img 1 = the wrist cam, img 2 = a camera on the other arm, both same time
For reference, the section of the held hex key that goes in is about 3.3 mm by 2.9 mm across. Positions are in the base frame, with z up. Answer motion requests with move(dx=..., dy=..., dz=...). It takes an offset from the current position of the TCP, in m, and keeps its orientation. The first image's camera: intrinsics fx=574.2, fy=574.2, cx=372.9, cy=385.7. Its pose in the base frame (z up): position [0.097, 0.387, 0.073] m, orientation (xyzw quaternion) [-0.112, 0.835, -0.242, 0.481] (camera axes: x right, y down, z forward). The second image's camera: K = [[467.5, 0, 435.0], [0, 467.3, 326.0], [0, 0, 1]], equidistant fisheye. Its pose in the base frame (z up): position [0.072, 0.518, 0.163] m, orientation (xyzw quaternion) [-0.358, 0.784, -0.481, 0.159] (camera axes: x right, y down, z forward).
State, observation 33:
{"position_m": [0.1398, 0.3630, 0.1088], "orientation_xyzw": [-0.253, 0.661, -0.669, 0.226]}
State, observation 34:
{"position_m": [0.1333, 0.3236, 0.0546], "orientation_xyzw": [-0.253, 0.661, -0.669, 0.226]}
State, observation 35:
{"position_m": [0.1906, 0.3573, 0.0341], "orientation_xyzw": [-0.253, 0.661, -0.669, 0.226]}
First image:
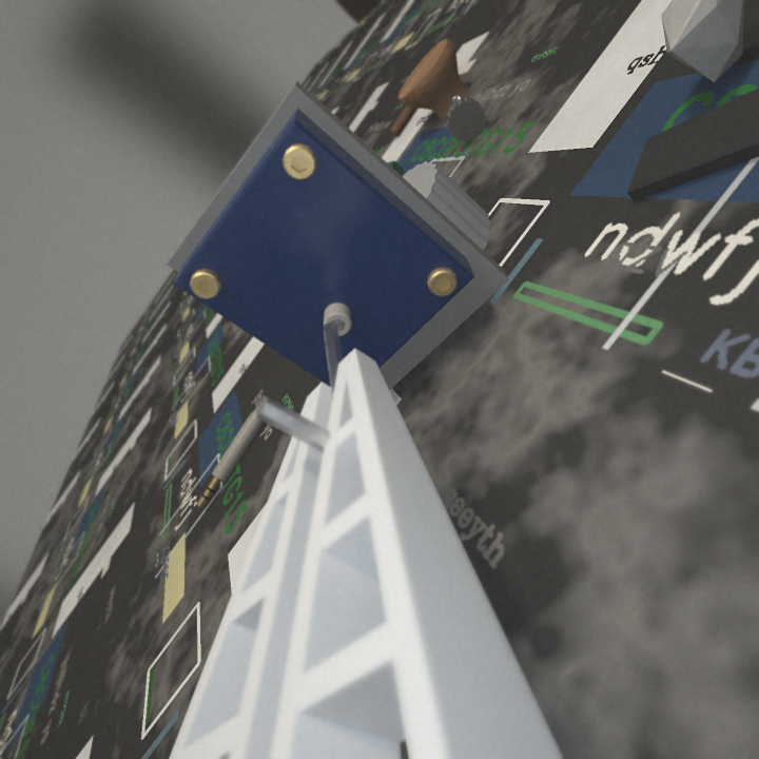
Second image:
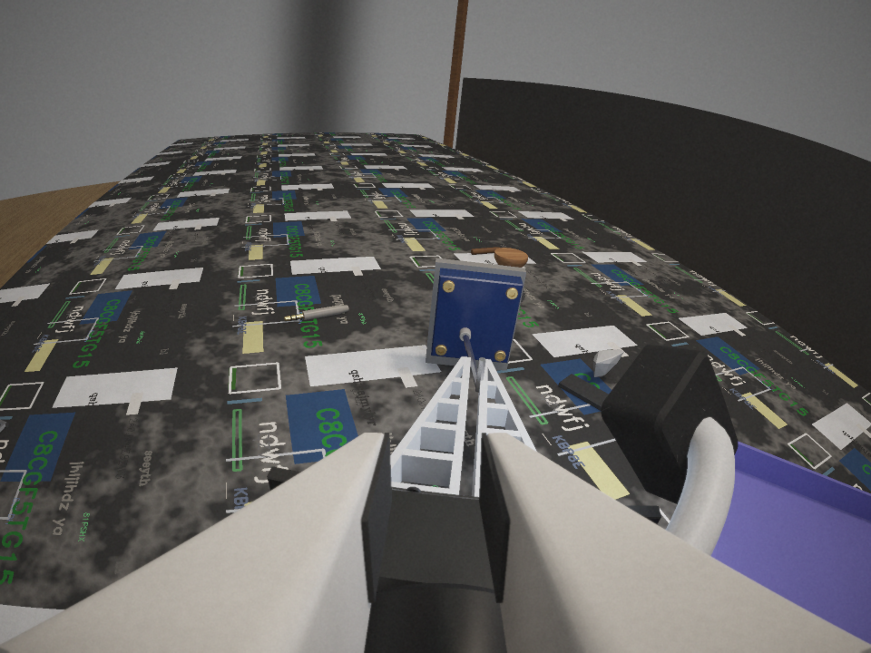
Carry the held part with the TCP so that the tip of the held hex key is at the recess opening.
move(dx=0.0024, dy=-0.0026, dz=-0.0021)
